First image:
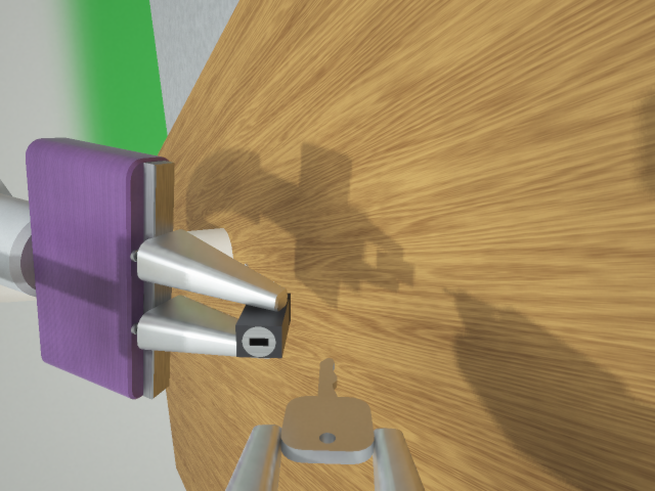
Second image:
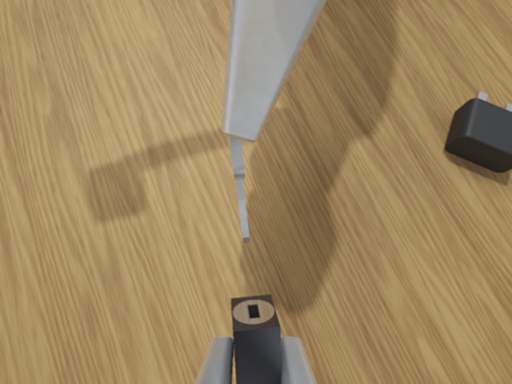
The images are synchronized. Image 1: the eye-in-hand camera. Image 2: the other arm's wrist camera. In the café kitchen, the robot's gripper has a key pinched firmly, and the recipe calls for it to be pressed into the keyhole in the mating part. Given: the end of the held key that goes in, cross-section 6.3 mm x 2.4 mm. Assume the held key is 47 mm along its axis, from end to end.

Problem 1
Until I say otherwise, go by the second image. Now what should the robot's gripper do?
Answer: Tilt the key's back end 4° to the right, pivoting on its leading end. Move the key 1 mm to the right and 26 mm toward the viewer. Then slide it straight in.
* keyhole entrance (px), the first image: [258, 341]
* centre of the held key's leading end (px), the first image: [329, 361]
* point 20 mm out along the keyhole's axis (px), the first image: [248, 372]
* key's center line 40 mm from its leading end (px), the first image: [327, 437]
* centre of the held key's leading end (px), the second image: [246, 242]
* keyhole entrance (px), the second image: [253, 311]
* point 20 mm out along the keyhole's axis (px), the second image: [250, 247]
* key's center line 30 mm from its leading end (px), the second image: [236, 160]
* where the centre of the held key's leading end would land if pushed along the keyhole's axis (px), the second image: [247, 271]
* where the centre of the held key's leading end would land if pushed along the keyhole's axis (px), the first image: [329, 345]
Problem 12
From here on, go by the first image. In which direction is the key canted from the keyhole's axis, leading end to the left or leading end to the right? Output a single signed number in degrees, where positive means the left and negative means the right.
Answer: -1
